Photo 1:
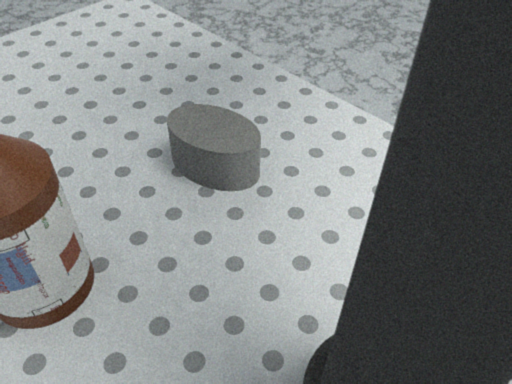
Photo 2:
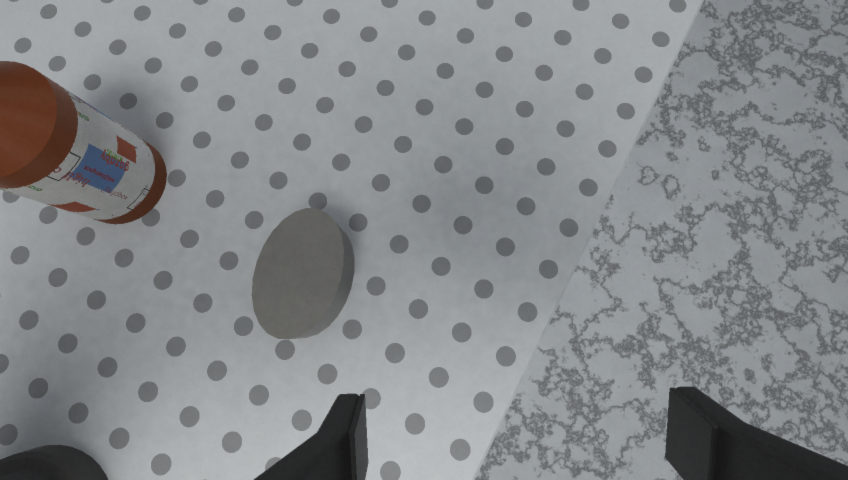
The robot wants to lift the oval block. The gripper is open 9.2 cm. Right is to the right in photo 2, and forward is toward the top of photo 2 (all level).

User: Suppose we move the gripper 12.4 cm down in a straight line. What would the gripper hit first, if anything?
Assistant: Nothing
